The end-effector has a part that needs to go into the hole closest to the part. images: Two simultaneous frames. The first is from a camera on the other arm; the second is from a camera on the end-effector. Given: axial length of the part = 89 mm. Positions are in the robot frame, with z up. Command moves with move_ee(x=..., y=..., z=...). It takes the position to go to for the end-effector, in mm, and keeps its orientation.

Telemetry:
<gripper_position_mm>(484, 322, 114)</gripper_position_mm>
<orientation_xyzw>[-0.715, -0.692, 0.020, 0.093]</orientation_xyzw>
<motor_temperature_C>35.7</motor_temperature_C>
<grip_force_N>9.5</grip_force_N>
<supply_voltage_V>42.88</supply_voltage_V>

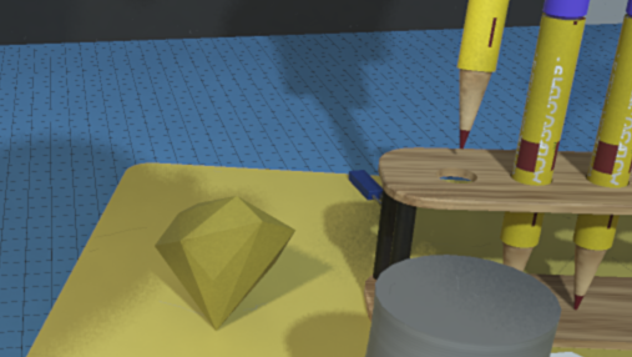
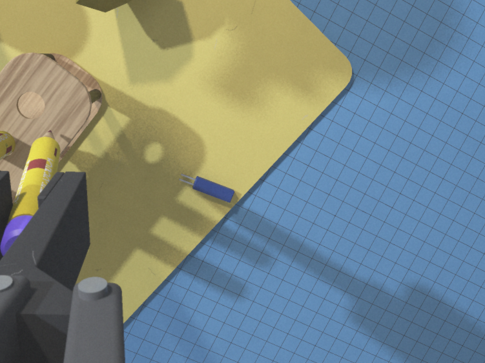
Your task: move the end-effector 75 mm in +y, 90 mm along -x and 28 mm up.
move_ee(x=394, y=397, z=142)

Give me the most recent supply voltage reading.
42.88 V
